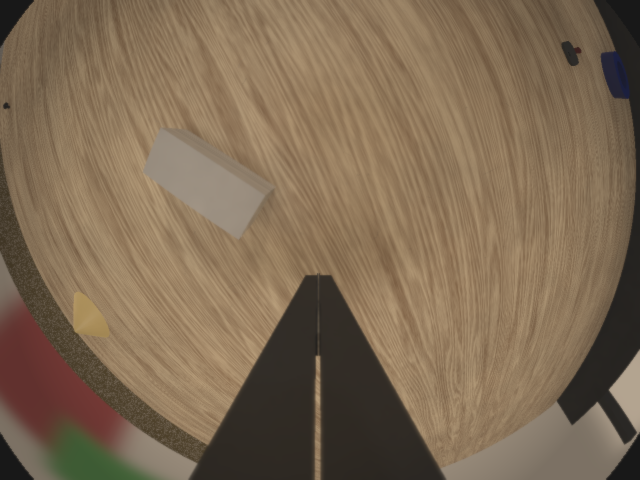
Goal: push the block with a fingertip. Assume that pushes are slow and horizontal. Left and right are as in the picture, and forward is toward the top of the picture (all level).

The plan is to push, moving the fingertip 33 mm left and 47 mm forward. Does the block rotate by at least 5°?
Yes

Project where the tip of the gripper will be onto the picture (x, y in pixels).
(245, 191)

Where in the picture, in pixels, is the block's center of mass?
(207, 177)
